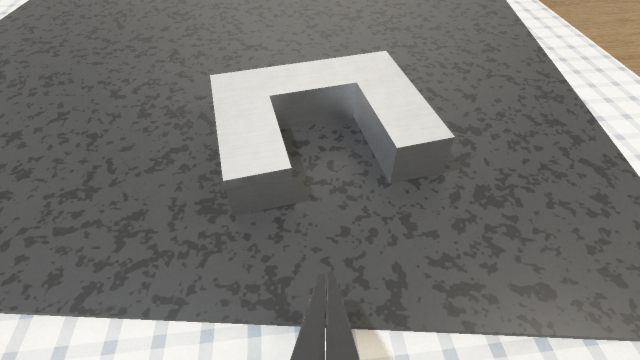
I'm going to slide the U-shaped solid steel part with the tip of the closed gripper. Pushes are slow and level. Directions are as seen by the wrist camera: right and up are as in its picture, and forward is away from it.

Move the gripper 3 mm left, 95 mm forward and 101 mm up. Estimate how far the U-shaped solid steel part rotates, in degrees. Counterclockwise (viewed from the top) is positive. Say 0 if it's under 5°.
0

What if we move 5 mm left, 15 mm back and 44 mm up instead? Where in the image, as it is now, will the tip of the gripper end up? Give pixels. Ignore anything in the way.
(311, 158)
